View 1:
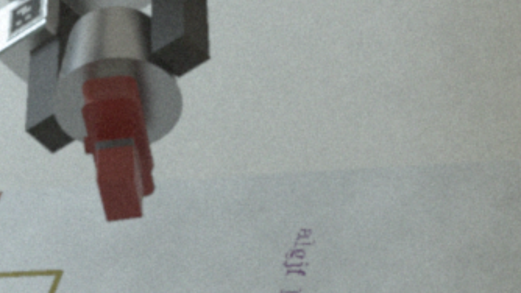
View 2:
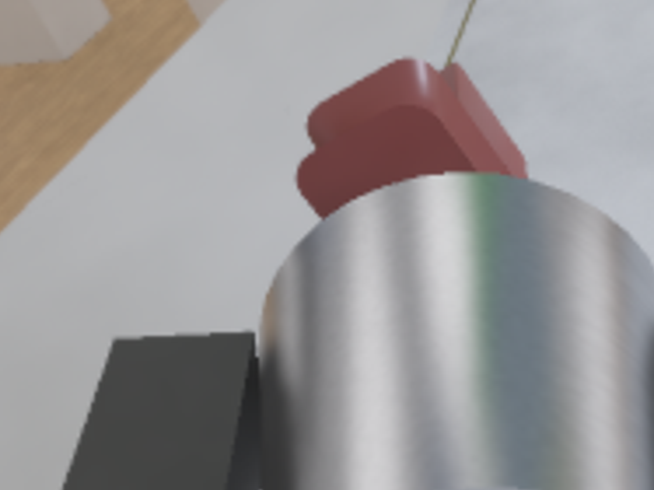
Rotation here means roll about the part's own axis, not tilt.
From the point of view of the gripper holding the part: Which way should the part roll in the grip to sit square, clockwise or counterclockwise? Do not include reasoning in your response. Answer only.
Clockwise
